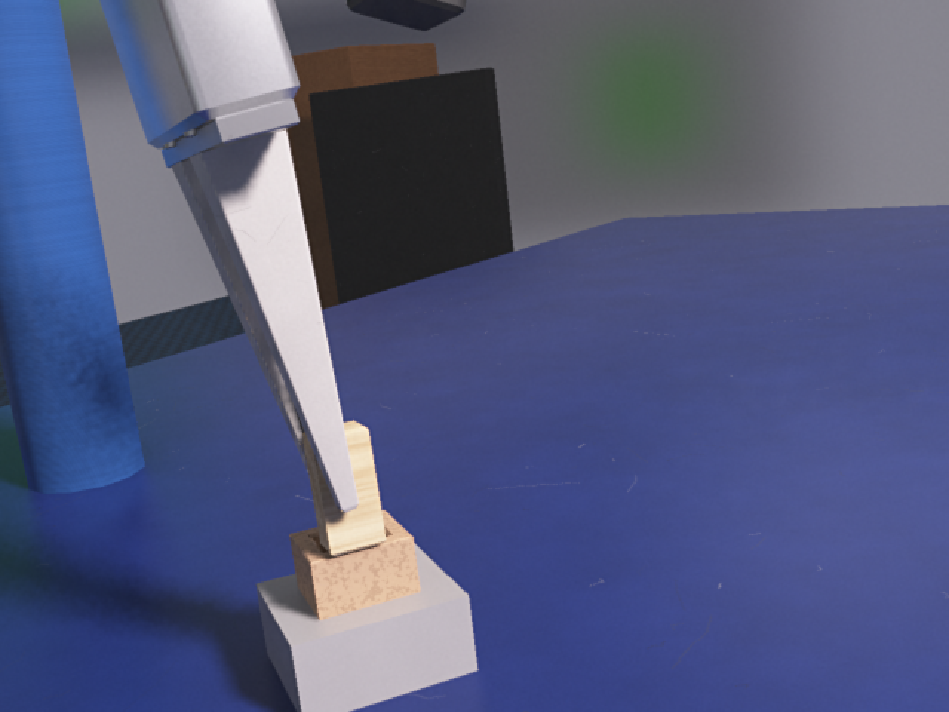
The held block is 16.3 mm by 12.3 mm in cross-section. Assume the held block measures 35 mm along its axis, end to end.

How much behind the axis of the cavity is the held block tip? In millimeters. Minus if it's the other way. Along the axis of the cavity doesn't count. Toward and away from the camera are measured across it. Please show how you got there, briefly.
Tip at (353, 545), cavity at (349, 534)
Gap along the axis ≈ 0.6 mm
Pushed straight in, it lands at (353, 546)
Its miss has a component of 12.7 px toward the viewer
Scale that way ≈ 1.25 px/mm
Offset = 12.7 / 1.25 = 10.2 mm
=> -10.2

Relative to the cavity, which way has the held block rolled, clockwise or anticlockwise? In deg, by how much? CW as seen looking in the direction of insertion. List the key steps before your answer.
Across its tip, its midline runs from (329, 551) to (377, 538)
Matched to the cavity, that would run from (329, 551) to (377, 538)
So it's rolled about 0°
=> 0°

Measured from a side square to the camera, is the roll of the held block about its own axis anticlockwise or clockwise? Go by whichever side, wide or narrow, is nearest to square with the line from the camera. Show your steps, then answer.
Across its tip, its midline runs from (329, 551) to (377, 538)
Square to the camera, that would run from (328, 549) to (378, 540)
So it's rolled about 13° anticlockwise
=> Anticlockwise

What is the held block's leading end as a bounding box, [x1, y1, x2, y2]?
[325, 534, 382, 556]

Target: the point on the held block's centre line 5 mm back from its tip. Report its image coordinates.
(350, 528)

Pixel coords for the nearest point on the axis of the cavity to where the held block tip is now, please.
(349, 532)
